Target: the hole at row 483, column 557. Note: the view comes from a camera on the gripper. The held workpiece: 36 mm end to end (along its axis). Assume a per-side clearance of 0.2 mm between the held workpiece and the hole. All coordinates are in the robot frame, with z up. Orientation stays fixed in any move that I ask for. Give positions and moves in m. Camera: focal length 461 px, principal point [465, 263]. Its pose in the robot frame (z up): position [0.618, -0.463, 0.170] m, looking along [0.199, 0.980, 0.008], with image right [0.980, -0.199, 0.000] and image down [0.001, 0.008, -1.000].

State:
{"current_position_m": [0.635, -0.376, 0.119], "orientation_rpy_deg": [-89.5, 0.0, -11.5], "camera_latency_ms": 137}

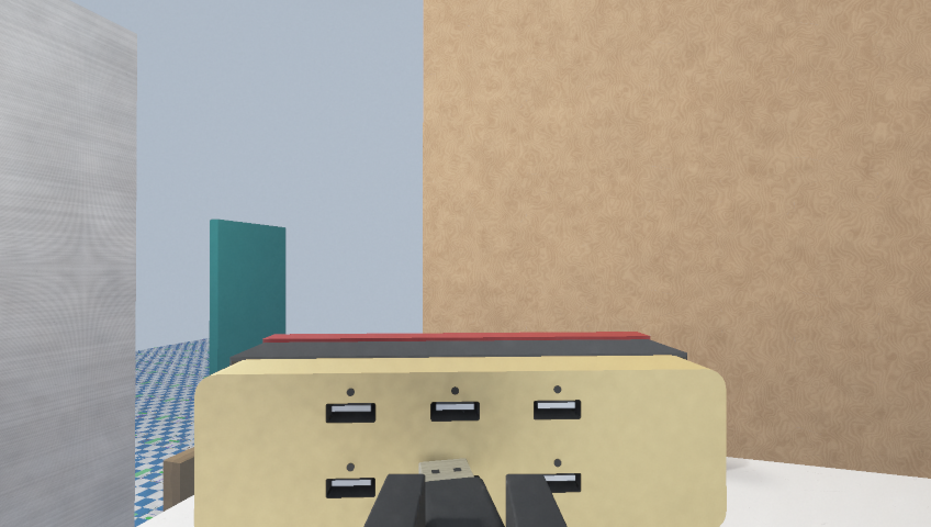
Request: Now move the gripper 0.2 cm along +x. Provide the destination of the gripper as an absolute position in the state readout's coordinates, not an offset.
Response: [0.637, -0.376, 0.119]
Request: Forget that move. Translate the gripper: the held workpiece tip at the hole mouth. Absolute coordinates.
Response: [0.664, -0.379, 0.114]
